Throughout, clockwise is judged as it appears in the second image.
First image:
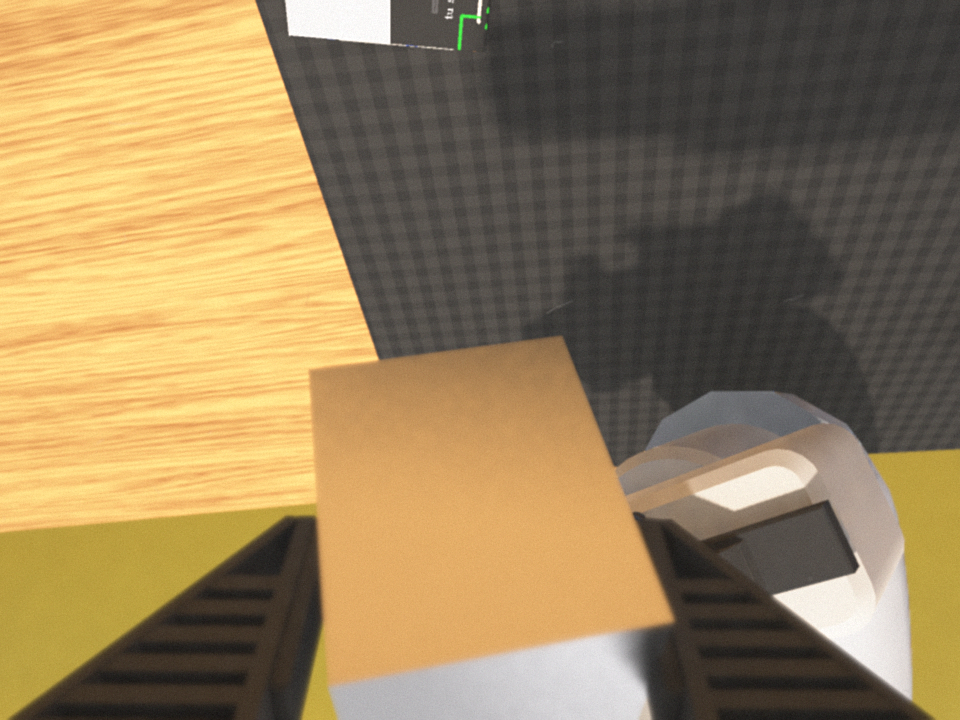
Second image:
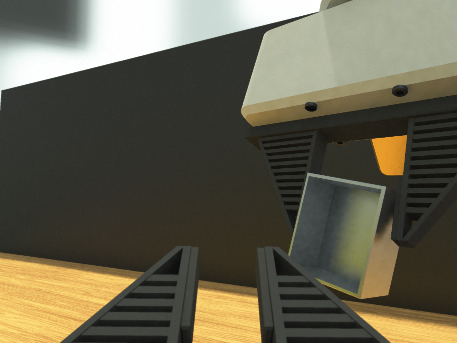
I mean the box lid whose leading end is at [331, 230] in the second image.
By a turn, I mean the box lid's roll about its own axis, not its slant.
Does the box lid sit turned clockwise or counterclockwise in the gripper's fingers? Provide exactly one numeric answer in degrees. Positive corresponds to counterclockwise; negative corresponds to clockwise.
-11
